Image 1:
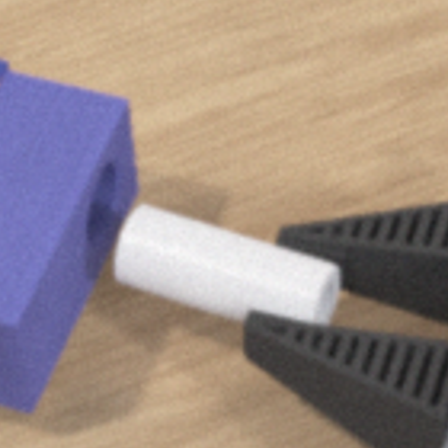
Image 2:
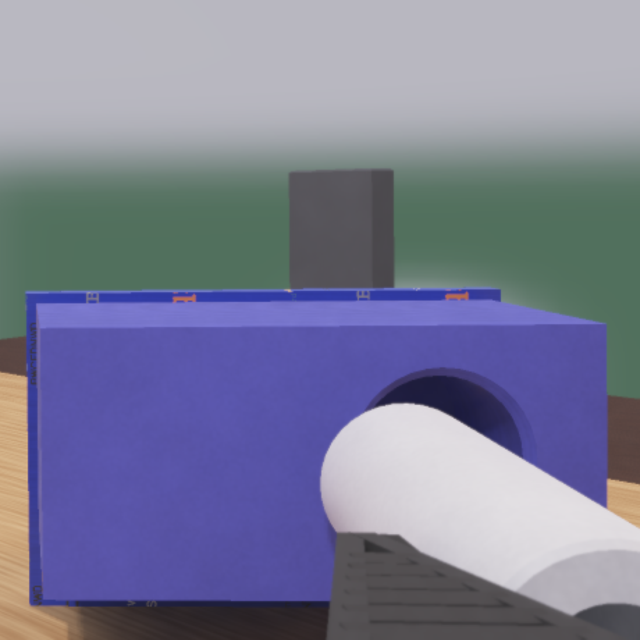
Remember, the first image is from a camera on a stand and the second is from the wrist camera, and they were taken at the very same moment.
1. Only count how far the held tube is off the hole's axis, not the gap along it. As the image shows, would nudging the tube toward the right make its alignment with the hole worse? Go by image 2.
No
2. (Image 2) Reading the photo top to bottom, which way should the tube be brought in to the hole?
Toward the top
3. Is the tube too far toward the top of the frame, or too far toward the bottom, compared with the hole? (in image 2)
Too far toward the bottom
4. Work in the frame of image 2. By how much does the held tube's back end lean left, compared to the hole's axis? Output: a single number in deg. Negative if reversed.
+4
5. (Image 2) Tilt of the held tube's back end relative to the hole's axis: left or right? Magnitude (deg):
left, 4°
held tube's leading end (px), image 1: x=132, y=243
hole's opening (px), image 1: x=104, y=205
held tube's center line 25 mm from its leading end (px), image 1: x=212, y=269
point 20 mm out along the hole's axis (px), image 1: x=169, y=221
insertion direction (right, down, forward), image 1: [-0.93, -0.22, 0.29]
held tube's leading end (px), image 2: x=405, y=486
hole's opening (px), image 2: x=443, y=459
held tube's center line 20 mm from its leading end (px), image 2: x=455, y=530
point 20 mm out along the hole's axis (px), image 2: x=505, y=496
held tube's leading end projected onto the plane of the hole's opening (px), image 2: x=374, y=463
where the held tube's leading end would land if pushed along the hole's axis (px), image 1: x=91, y=233
